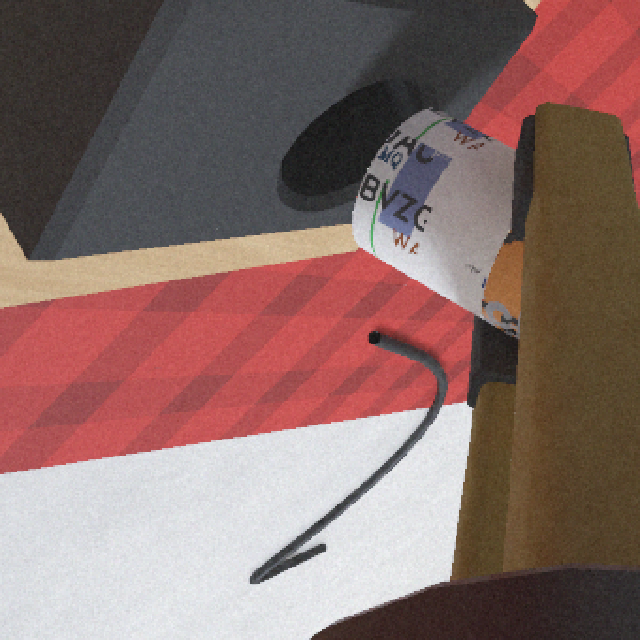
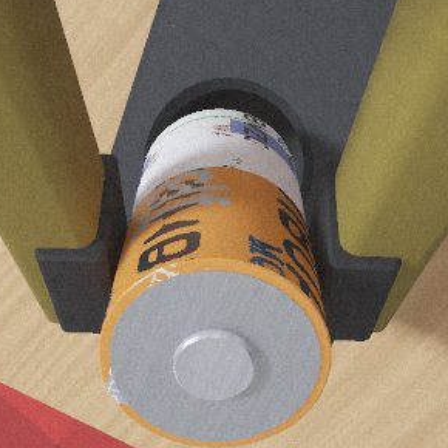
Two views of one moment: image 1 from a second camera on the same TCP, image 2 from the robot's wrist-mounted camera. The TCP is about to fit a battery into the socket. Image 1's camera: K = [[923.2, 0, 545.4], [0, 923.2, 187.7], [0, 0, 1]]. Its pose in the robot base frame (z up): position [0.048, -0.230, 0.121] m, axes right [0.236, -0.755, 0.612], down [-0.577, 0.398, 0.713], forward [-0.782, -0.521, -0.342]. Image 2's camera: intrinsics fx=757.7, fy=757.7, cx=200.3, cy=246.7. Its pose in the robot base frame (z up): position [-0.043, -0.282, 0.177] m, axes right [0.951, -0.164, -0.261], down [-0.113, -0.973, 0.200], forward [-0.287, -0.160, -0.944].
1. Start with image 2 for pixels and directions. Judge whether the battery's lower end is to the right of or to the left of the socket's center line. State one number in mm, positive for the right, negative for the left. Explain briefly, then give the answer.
Tip at (219, 182), socket at (226, 166)
Gap along the axis ≈ 9.2 mm
Pushed straight in, it lands at (231, 176)
Its miss has a component of 5.2 px to the right
Scale that way ≈ 5.41 px/mm
Offset = 5.2 / 5.41 = 1.0 mm
So: 1.0
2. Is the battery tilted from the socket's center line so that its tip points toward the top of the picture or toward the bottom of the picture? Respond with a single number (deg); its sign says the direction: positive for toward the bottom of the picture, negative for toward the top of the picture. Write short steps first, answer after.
Tip at (219, 182)
50 mm back along its center line: (214, 362)
If it were straight, that would be at (107, 238)
The difference has a component of 124.2 px toward the bottom of the picture
At about 8.86 px/mm, that's 124.2 / 8.86 = 14.0 mm
Its back end leans asin(14.0 / 50) = 16° that way, so its tip points toward the top of the picture
So: -16
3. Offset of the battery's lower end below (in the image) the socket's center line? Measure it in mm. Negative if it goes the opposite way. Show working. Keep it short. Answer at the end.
Tip at (219, 182), socket at (226, 166)
Gap along the axis ≈ 9.2 mm
Pushed straight in, it lands at (231, 176)
Its miss has a component of 9.7 px toward the bottom of the picture
Scale that way ≈ 5.54 px/mm
Offset = 9.7 / 5.54 = 1.8 mm
So: 1.8
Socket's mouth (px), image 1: (361, 147)
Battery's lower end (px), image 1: (401, 179)
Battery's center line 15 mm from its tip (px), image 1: (477, 220)
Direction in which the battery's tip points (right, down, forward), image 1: [-0.85, -0.44, 0.29]
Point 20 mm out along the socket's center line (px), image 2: (196, 179)
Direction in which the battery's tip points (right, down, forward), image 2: [0.03, -0.47, 0.88]
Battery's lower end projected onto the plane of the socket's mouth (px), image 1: (371, 140)
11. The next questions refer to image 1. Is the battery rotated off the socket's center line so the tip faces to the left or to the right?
Left
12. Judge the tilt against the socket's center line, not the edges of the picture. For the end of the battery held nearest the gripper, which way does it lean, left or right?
right
